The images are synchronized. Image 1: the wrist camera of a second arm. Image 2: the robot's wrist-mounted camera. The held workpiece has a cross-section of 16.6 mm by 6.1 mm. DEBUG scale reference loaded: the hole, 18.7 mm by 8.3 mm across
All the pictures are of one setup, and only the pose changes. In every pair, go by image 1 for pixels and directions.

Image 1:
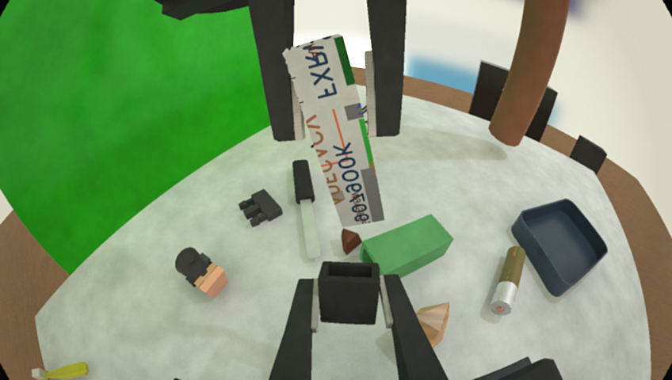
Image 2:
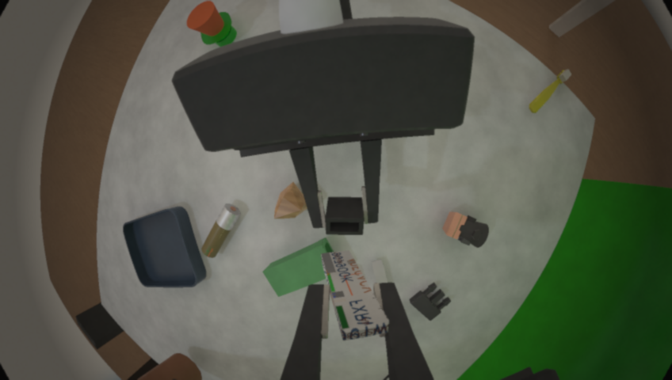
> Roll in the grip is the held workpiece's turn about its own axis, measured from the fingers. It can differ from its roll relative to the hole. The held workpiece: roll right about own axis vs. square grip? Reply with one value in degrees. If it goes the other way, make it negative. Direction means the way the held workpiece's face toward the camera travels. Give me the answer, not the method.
2
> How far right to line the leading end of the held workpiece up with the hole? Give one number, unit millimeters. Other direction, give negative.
-5.0
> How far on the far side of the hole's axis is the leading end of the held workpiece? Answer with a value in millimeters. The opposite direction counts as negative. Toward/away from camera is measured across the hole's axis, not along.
4.6
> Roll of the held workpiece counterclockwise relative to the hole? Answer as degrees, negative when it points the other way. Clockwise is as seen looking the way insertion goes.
1
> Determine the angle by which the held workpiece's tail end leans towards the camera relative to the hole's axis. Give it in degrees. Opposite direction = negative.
22
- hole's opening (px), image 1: [349, 271]
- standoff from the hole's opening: 21.3 mm

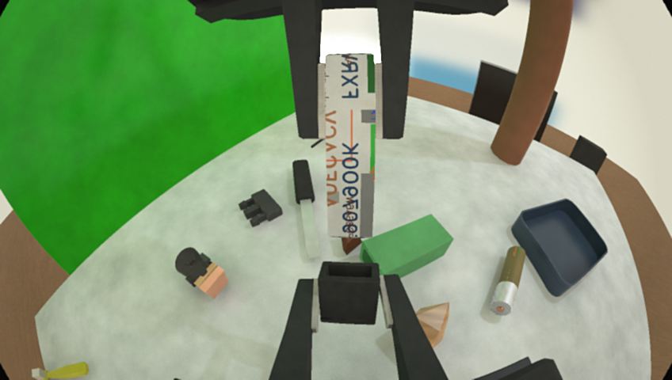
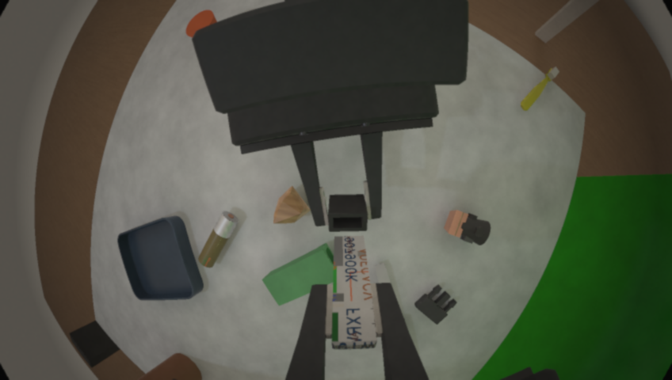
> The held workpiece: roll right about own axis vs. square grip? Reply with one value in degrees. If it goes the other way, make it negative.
0
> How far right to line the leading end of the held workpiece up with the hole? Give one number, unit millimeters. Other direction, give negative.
0.0
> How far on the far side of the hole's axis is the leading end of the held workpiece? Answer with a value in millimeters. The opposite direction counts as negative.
0.0
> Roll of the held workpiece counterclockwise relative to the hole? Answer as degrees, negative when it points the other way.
0
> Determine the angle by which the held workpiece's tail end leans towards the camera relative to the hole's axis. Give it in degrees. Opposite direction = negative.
0
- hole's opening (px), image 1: [349, 271]
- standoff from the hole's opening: 16.7 mm

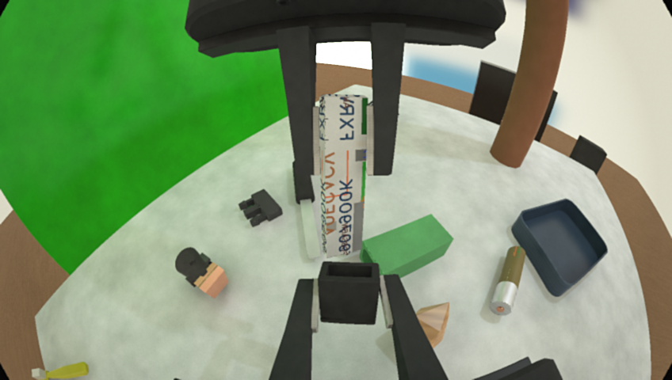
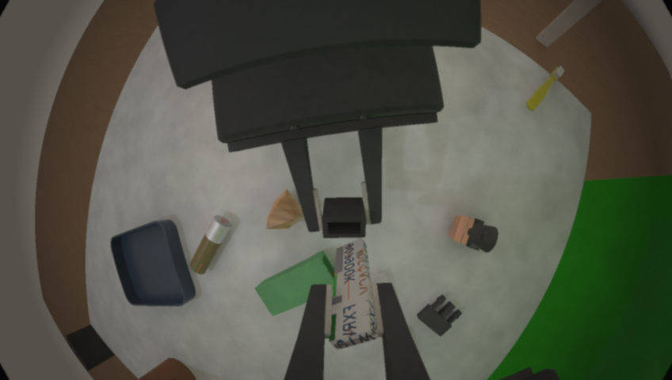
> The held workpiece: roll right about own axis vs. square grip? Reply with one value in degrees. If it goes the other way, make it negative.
27
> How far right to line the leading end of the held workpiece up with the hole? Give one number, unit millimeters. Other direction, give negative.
3.5
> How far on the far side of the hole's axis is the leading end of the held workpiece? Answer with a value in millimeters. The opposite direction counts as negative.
11.0
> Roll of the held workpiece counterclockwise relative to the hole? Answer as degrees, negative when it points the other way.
28
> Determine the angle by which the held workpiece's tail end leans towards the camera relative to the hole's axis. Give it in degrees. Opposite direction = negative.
6
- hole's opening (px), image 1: [349, 271]
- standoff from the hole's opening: 2.9 mm

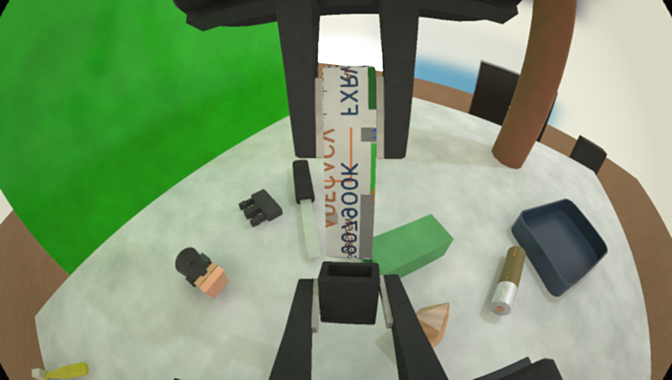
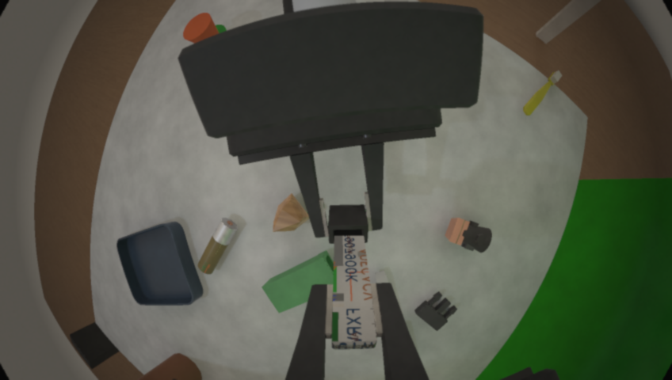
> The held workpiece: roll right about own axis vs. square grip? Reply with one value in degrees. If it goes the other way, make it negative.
-1
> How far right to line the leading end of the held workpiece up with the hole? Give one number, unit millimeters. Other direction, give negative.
0.2
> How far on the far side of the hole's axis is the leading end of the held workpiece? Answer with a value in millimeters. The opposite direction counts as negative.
-5.0
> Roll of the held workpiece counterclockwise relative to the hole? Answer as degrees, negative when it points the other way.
-1
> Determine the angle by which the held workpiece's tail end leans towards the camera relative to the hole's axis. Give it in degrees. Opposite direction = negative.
0
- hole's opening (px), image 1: [349, 271]
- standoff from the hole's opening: 10.7 mm
